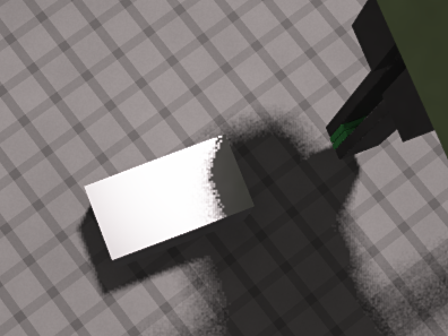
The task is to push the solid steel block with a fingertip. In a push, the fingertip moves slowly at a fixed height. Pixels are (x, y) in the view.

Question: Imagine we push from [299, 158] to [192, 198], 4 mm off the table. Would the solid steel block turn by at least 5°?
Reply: No
